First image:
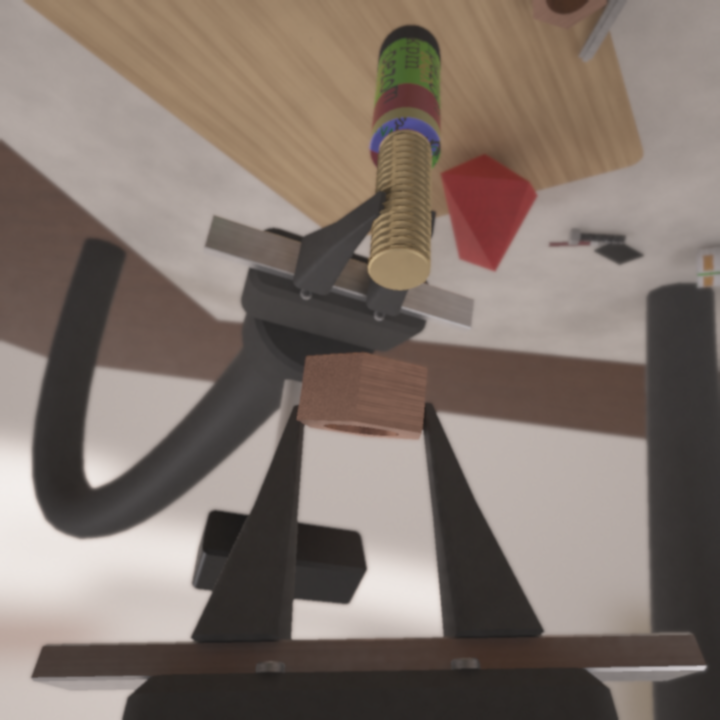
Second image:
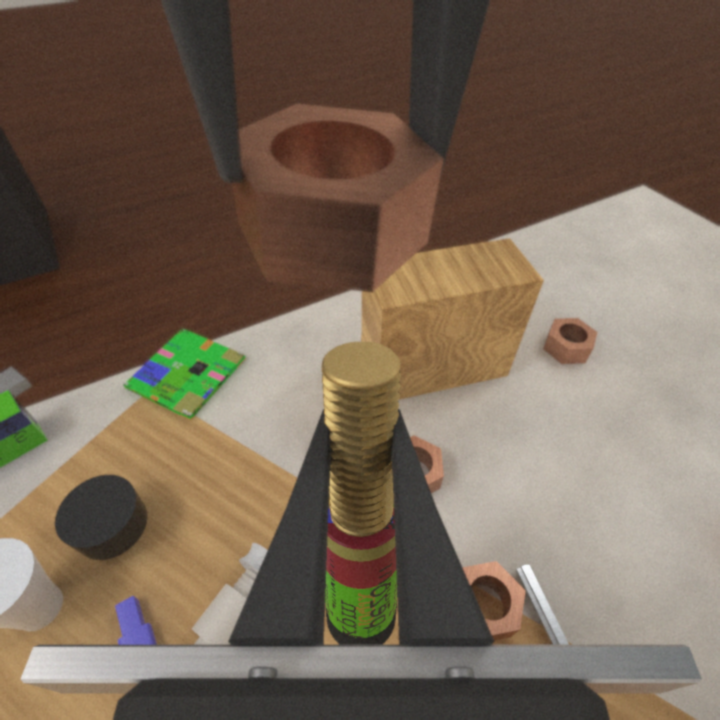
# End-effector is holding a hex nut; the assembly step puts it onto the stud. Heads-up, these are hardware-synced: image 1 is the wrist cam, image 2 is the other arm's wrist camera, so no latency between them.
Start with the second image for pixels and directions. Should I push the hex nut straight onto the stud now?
No. Tilt the hex nut's rear end 3° left and 15° away from the camera, pivoting on its leading end. Move the hex nut 6 mm right and 5 mm away from the camera. Then push it straight on.
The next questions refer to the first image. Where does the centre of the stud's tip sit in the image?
(399, 271)
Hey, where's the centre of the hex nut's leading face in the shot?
(368, 369)
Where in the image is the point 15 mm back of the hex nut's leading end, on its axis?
(362, 423)
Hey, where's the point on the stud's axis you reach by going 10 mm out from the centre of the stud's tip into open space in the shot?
(398, 297)
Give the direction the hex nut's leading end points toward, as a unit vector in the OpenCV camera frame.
[0.12, -0.96, 0.24]
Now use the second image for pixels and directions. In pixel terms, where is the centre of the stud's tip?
(361, 360)
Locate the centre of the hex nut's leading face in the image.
(332, 234)
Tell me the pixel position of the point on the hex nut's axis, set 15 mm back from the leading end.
(333, 159)
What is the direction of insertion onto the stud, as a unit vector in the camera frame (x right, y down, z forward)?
[0.00, 0.83, 0.56]
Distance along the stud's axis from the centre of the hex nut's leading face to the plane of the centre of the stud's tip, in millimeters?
34 mm
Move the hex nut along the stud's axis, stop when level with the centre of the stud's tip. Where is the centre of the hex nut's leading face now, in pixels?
(337, 374)
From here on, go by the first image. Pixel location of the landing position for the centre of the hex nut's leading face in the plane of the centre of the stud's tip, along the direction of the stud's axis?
(375, 276)
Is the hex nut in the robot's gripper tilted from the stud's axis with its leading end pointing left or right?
right
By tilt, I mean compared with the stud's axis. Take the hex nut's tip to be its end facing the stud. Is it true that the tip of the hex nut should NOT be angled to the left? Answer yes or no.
no
